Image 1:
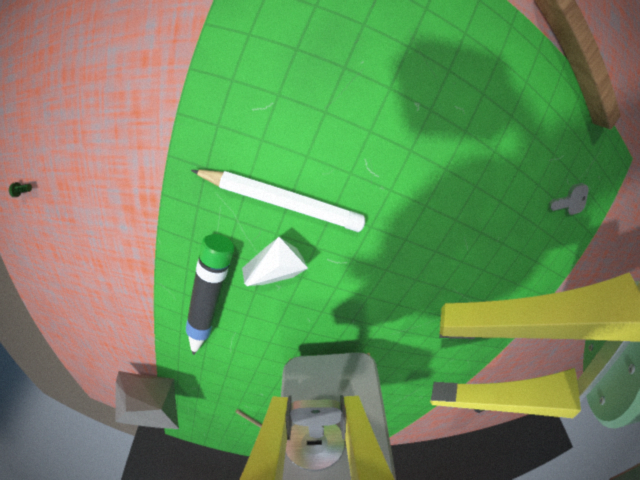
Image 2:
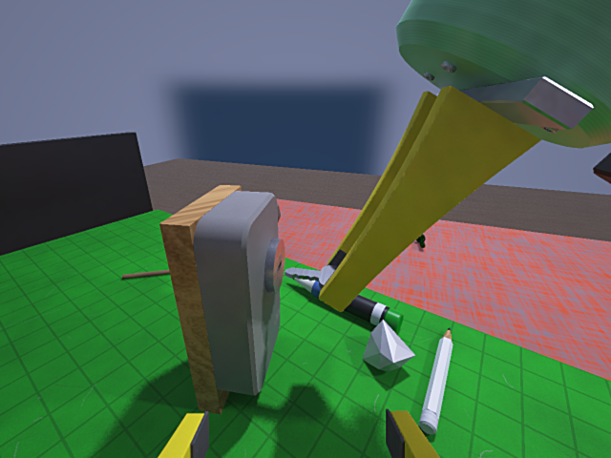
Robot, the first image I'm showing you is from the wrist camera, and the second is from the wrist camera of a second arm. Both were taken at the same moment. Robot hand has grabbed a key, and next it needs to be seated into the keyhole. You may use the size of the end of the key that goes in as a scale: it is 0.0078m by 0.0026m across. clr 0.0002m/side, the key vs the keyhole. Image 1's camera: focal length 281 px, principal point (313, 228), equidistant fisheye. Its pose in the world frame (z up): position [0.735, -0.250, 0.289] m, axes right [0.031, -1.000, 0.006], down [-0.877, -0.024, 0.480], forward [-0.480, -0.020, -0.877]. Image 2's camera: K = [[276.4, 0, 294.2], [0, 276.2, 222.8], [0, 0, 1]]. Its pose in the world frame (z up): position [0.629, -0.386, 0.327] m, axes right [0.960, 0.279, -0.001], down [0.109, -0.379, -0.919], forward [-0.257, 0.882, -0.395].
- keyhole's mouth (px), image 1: (314, 442)
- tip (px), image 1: (317, 435)
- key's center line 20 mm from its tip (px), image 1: (316, 422)
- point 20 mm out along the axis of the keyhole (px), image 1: (310, 430)
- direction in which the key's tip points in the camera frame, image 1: [0.03, 0.88, 0.48]
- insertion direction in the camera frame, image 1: [0.08, 0.87, 0.48]
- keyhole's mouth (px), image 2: (279, 265)
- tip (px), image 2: (285, 272)
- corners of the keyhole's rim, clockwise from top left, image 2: (281, 259), (281, 264), (278, 271), (278, 267)
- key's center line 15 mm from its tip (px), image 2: (311, 275)
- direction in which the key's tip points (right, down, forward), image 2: [-0.98, -0.09, 0.20]
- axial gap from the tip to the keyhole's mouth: 3.8 mm
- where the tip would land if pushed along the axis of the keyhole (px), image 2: (279, 271)
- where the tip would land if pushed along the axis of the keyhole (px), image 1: (318, 437)
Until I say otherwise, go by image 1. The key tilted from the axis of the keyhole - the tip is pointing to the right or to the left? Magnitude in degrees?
3° left
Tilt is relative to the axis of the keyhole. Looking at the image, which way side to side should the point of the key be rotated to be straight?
Right
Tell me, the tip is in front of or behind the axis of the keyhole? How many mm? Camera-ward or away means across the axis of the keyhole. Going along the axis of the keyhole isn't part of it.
2.4 mm behind
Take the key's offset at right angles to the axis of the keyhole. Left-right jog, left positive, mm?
2.6 mm
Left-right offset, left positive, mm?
-2.6 mm
